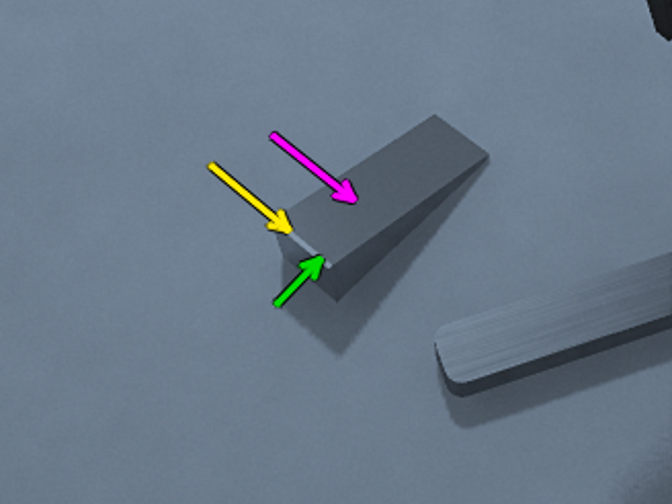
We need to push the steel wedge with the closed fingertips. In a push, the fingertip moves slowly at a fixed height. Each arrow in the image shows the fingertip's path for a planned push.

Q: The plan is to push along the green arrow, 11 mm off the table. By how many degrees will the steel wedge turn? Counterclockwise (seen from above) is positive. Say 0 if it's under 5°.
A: 0
